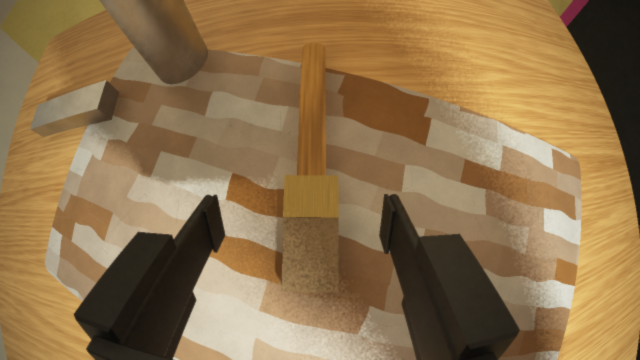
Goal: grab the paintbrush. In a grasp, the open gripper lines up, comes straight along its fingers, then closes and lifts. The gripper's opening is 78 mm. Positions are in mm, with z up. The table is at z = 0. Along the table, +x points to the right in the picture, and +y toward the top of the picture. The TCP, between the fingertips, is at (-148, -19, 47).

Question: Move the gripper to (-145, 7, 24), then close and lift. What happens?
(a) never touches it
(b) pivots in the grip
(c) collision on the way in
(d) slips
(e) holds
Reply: a

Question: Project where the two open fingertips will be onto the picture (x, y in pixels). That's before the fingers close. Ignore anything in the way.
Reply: (242, 176) and (375, 176)

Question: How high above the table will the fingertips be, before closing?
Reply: 24 mm

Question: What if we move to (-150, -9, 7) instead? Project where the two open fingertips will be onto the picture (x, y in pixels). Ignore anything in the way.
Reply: (240, 209) and (363, 209)

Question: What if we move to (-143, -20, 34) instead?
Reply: (238, 221) and (385, 221)
